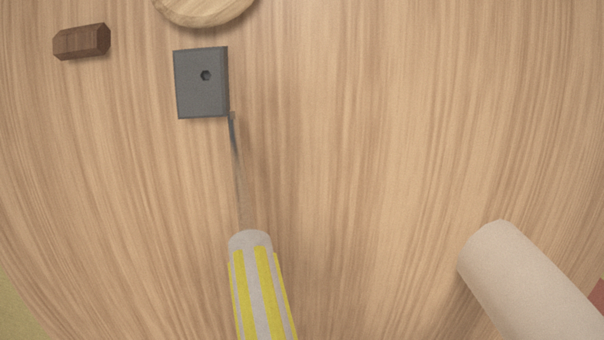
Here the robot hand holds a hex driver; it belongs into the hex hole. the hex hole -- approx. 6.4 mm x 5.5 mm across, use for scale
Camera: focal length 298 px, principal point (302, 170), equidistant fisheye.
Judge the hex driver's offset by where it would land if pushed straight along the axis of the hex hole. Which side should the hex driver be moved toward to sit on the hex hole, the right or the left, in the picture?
left

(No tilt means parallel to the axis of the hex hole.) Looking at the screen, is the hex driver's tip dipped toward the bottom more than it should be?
No

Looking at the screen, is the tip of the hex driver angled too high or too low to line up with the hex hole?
Too high

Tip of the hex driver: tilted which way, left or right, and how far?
8° to the left

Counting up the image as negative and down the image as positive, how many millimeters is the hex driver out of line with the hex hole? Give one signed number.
+23 mm

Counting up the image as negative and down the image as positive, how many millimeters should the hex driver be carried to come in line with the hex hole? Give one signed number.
-23 mm
